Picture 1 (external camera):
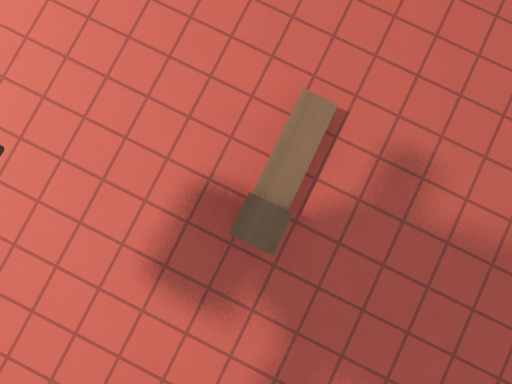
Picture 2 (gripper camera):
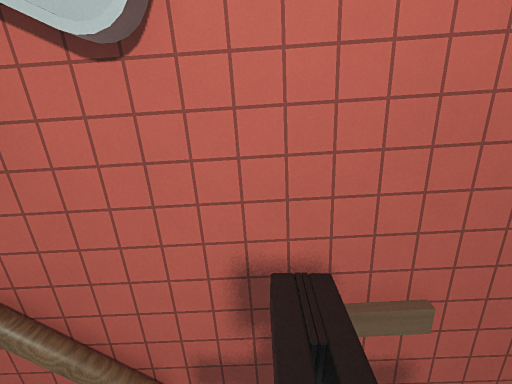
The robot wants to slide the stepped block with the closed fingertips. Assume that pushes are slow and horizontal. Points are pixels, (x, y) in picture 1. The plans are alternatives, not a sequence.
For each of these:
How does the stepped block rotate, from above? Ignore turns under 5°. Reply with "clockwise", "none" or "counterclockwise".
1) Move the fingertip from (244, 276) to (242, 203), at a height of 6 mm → clockwise
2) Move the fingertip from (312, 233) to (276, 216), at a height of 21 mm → clockwise
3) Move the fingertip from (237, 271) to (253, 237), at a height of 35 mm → none
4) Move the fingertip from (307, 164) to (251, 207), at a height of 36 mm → none
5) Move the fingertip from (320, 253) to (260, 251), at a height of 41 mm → clockwise
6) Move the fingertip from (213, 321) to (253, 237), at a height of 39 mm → none
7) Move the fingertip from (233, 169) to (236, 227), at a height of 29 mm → counterclockwise
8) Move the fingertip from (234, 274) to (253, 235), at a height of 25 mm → none
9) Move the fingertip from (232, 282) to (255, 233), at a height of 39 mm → none
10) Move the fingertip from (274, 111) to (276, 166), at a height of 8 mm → clockwise
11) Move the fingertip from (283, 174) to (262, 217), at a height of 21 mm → none
